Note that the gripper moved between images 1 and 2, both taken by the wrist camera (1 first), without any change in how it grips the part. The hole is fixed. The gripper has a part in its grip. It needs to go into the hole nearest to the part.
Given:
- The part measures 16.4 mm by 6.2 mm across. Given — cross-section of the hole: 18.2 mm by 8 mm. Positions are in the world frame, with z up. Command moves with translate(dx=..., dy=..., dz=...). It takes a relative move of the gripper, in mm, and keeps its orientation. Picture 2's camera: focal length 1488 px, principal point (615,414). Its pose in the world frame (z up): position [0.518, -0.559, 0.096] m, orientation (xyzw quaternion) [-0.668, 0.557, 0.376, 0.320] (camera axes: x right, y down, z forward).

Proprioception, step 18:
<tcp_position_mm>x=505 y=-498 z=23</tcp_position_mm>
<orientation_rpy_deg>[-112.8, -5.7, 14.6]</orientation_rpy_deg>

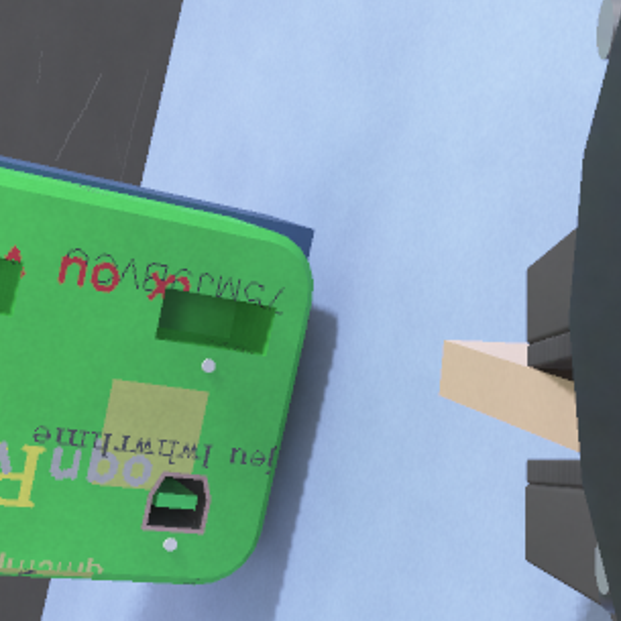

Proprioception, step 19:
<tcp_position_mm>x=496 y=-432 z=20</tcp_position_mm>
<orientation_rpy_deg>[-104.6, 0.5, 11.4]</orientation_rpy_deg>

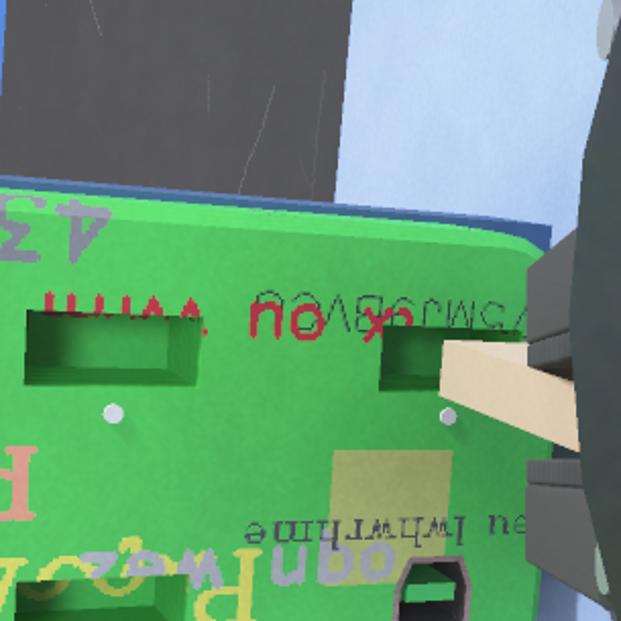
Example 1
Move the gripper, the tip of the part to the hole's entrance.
translate(dx=-1, dy=12, dz=1)
